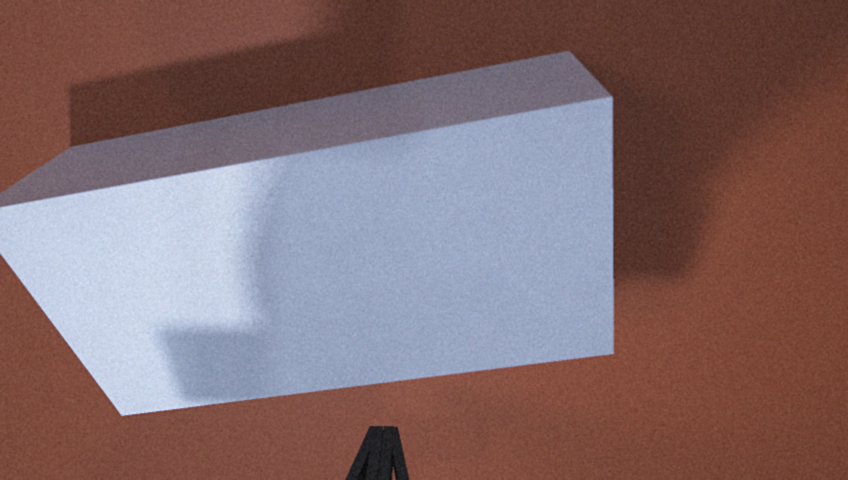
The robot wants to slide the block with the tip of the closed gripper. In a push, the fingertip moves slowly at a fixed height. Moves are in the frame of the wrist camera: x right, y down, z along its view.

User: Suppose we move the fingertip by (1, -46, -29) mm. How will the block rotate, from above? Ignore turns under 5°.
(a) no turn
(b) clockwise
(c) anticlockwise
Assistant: c
